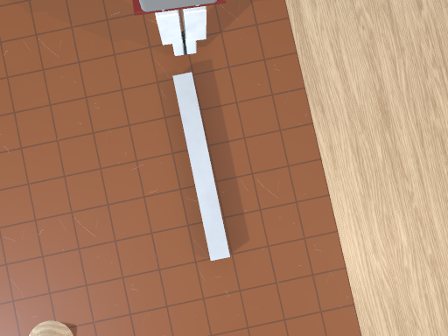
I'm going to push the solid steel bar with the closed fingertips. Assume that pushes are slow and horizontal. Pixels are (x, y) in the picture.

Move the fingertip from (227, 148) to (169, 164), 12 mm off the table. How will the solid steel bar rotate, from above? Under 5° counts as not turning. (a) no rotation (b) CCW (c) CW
b
